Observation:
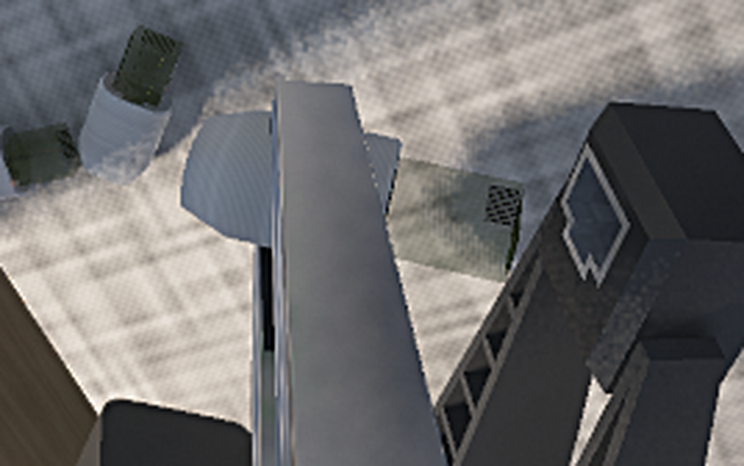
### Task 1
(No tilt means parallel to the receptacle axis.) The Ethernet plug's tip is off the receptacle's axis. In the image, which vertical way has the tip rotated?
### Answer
Down
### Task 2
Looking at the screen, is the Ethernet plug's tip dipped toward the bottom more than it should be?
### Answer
Yes
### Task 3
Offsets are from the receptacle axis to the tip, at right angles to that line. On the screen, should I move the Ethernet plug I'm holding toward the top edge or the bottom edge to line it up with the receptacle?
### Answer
top
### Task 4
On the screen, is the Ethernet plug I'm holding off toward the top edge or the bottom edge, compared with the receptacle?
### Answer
bottom
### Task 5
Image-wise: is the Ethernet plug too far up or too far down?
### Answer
Too far down
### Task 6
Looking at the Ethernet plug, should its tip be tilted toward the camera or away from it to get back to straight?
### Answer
away
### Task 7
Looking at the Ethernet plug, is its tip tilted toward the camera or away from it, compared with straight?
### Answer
toward
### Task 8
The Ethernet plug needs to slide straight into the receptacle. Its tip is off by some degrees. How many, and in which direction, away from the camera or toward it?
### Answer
19 degrees, toward the camera.
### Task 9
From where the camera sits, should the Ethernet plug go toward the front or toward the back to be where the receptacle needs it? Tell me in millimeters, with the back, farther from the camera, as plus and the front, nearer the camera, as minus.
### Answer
-1.3 mm
